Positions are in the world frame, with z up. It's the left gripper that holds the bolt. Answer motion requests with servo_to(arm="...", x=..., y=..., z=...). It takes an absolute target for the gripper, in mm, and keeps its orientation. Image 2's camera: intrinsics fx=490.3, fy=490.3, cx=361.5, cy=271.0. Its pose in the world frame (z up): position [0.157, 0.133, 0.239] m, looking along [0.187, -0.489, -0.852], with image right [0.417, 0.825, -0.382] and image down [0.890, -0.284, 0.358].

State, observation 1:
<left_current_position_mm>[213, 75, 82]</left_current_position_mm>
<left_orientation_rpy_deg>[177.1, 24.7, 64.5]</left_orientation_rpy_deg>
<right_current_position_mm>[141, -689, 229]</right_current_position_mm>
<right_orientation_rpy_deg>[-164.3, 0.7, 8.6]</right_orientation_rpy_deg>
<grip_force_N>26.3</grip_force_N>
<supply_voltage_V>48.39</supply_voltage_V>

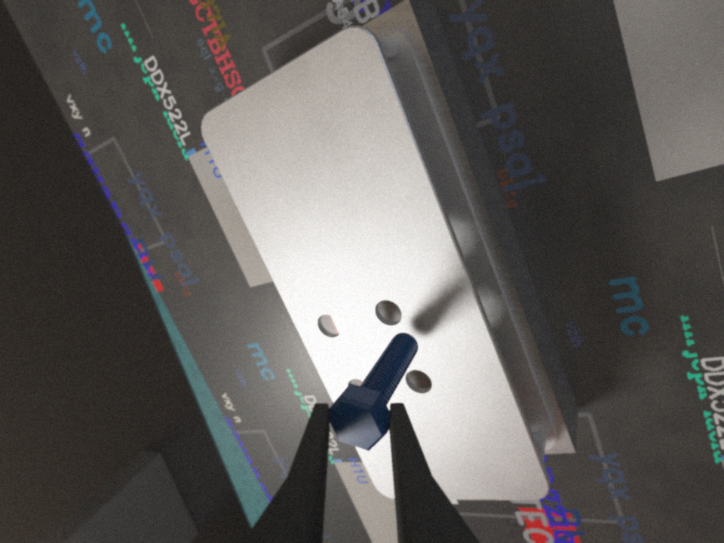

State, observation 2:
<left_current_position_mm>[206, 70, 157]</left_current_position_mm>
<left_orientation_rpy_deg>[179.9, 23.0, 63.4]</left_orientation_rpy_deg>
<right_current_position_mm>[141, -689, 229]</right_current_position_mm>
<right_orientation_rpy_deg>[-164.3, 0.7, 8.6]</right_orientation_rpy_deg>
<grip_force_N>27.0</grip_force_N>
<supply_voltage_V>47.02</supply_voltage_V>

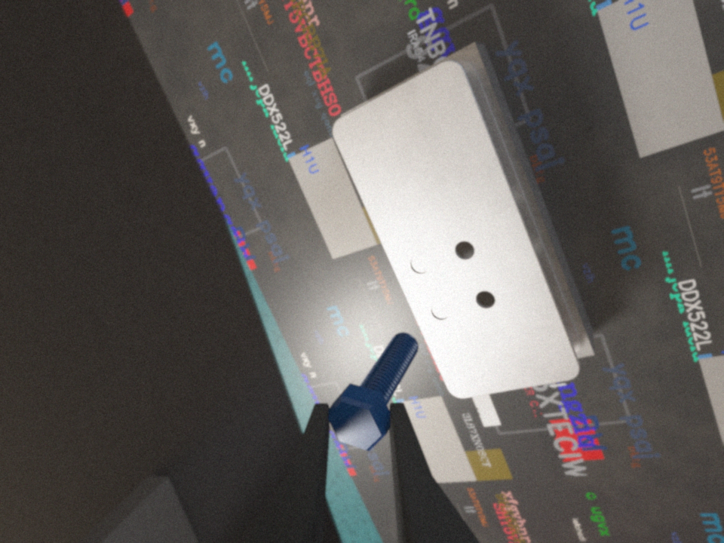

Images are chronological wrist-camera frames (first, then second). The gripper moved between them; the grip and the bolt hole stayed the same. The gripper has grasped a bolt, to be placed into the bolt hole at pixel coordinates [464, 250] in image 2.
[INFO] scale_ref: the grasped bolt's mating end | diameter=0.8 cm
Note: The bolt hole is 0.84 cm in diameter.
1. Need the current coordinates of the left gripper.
[206, 70, 157]
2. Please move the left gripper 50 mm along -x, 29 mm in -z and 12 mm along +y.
servo_to(arm="left", x=156, y=82, z=128)
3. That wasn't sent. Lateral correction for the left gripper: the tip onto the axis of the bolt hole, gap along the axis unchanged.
servo_to(arm="left", x=206, y=70, z=157)
